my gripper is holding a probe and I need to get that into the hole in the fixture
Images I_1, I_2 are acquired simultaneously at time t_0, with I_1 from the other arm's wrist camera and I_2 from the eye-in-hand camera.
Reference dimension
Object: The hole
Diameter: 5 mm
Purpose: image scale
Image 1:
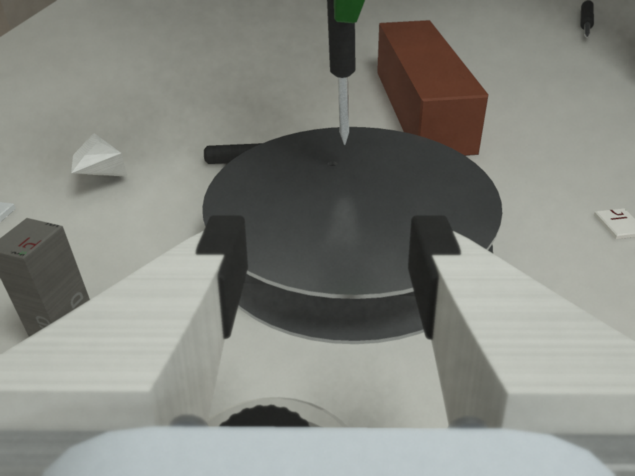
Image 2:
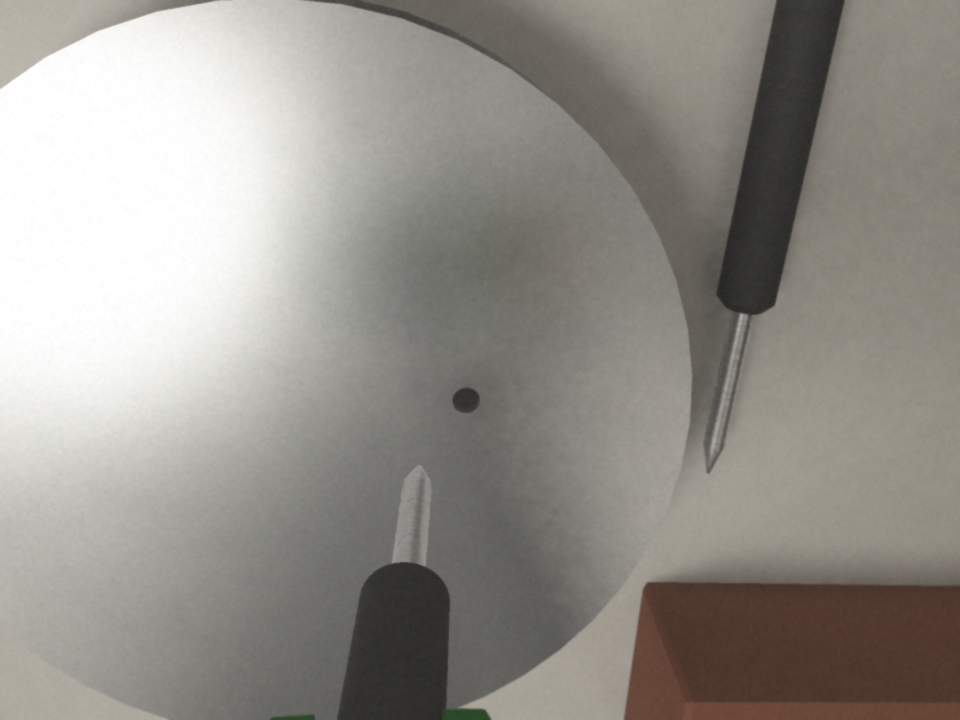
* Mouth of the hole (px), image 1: (332, 163)
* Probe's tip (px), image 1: (344, 144)
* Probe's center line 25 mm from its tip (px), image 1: (343, 98)
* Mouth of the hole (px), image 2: (466, 400)
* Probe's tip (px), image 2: (419, 466)
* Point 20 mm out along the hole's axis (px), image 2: (473, 451)
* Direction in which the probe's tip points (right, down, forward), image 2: [-0.01, -0.34, 0.94]
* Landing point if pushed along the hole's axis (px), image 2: (418, 426)
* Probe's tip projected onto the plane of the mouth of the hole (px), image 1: (344, 171)
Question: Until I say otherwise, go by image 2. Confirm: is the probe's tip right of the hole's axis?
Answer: No
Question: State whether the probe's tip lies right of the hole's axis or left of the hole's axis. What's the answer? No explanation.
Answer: Left
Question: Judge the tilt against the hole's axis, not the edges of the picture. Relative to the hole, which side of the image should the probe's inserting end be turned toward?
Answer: Left
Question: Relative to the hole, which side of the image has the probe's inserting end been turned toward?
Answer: Right
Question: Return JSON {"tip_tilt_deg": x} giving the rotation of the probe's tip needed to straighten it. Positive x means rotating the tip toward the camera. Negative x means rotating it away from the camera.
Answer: {"tip_tilt_deg": 2}
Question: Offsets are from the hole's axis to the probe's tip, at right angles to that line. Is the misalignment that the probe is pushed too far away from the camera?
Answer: Yes
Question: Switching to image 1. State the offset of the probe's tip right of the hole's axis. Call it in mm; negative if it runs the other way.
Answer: 6.2
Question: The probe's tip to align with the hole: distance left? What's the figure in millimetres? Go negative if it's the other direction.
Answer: 6.2
